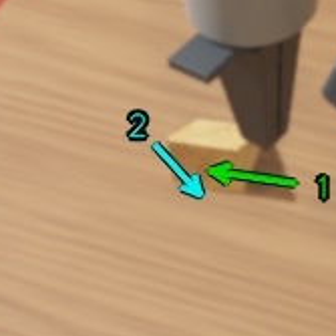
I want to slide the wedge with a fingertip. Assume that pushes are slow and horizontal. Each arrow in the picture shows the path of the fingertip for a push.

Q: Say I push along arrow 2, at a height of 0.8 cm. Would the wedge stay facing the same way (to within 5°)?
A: No
